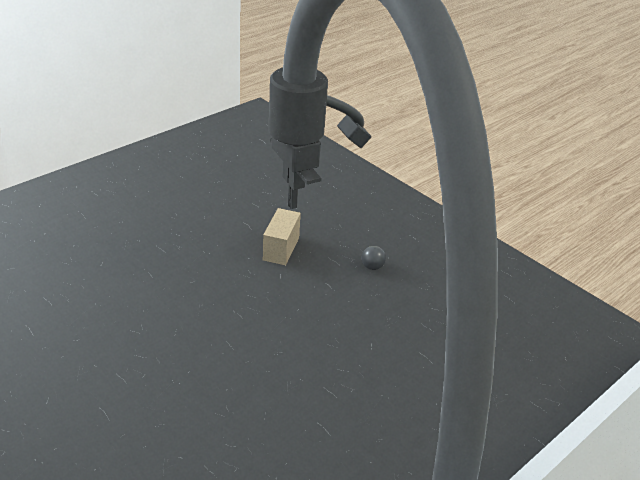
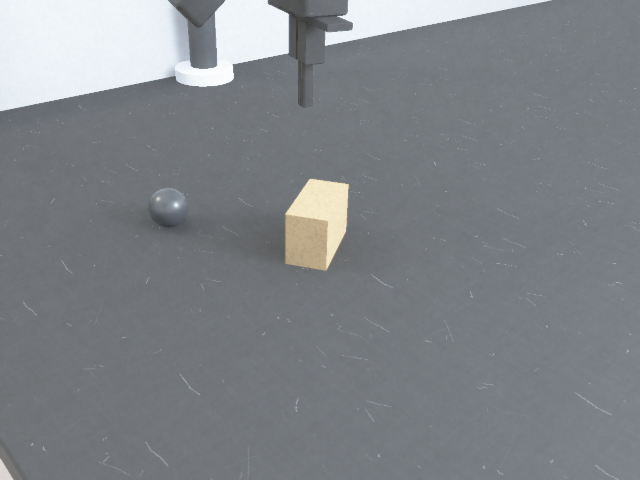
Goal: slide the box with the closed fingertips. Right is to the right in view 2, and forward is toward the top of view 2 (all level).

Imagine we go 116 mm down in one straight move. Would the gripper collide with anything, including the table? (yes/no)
yes
